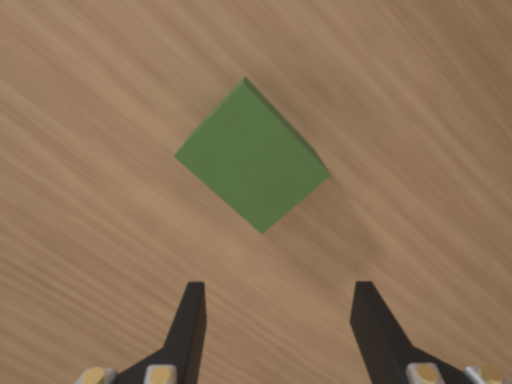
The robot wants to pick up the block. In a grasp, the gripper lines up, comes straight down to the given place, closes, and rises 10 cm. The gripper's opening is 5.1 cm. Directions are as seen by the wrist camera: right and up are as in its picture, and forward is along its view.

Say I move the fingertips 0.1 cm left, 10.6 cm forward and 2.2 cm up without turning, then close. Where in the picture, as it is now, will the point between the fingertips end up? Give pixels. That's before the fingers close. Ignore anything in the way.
[266, 216]

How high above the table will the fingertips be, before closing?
2.2 cm

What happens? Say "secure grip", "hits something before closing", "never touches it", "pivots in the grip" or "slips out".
slips out

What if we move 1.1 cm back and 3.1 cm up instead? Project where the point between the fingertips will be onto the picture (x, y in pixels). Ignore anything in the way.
[282, 216]

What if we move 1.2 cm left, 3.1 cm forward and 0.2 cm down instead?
[247, 285]
